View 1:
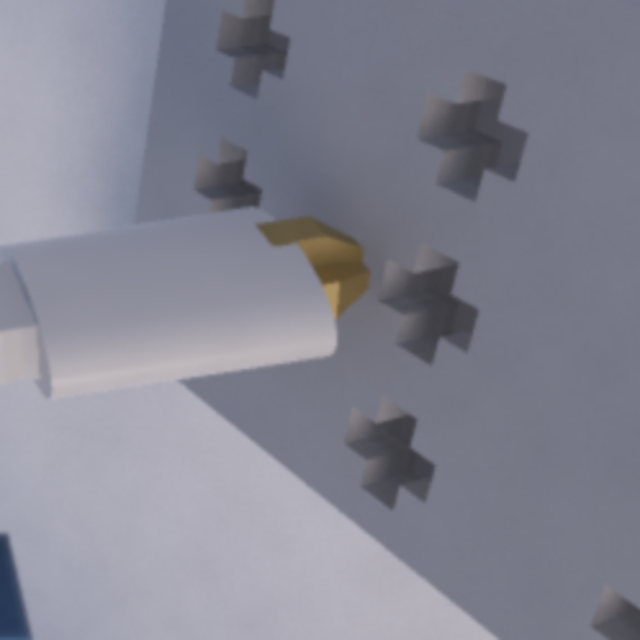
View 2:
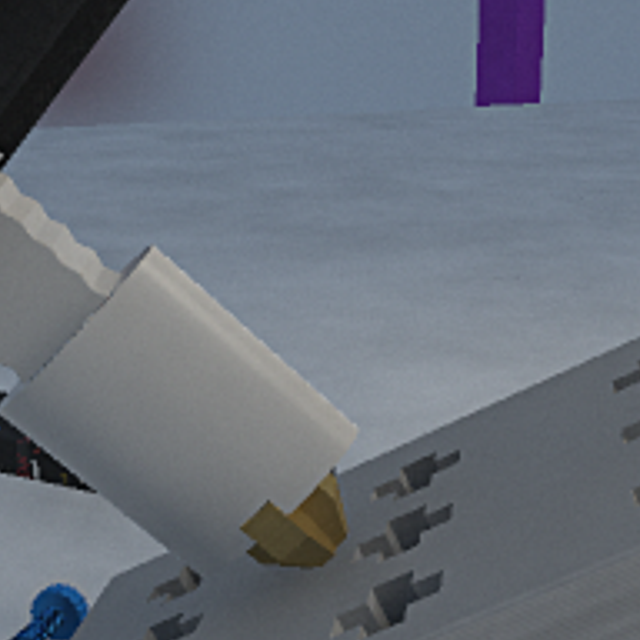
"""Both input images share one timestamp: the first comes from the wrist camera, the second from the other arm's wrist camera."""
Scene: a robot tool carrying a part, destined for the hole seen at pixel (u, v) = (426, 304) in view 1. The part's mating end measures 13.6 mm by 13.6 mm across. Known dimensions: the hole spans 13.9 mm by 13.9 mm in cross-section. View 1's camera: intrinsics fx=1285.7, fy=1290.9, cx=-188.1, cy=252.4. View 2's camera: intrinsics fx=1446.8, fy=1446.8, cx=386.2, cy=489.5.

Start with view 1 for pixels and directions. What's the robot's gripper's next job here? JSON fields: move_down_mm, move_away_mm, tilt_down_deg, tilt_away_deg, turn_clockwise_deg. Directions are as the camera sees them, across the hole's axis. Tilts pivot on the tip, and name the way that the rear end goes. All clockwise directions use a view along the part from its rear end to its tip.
{"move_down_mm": 6.3, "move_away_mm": -7.4, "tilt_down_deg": 3, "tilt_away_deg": -20, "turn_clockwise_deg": -2}
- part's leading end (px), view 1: (357, 266)
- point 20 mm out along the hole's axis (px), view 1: (294, 333)
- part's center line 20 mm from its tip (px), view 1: (200, 290)
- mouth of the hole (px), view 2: (402, 533)
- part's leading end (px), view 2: (329, 547)
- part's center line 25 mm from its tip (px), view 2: (183, 423)
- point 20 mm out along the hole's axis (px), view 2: (329, 396)
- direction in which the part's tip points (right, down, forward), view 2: [0.71, 0.63, 0.32]
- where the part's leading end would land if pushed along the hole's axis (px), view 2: (336, 559)
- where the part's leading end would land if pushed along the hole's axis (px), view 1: (368, 264)
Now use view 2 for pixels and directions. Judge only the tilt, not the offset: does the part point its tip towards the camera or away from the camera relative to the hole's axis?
away
